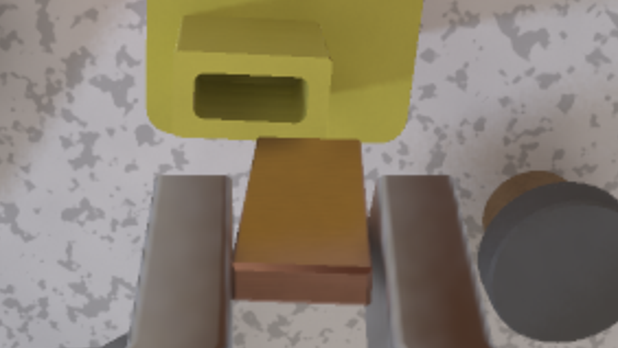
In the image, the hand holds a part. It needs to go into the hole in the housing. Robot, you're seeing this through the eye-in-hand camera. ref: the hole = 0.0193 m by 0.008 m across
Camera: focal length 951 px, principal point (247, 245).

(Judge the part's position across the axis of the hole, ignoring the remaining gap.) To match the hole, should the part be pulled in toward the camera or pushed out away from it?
Pulled in
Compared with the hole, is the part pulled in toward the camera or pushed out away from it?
Pushed out
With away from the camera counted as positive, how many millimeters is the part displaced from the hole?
6 mm
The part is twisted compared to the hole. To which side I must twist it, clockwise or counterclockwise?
Clockwise
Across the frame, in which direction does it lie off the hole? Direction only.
right
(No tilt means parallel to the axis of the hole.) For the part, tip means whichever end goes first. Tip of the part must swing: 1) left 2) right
1
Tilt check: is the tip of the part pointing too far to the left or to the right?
right
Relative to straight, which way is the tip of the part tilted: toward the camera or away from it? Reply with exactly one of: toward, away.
away
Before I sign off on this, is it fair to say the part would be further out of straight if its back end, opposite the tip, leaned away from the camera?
No
